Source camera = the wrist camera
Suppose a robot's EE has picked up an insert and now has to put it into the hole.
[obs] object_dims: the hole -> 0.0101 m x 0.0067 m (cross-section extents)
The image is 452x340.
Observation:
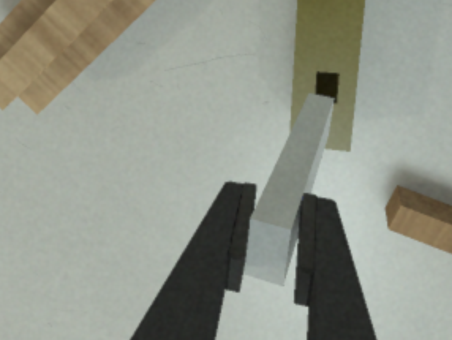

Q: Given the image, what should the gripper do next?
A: Tilt the insert's tail end 7° to the right and 9° away from the viewer, pivoting on its tip. Turn it 3° anticlockwise, as seen from its tail end. Shift the insert 2 mm to the right and 7 mm away from the viewer. Then guide it straight in.
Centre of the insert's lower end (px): x=318, y=113
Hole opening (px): x=326, y=87
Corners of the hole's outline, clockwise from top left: x=316, y=71, x=339, y=73, x=337, y=103, x=314, y=101
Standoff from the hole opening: 27 mm
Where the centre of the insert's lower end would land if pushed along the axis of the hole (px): x=320, y=66
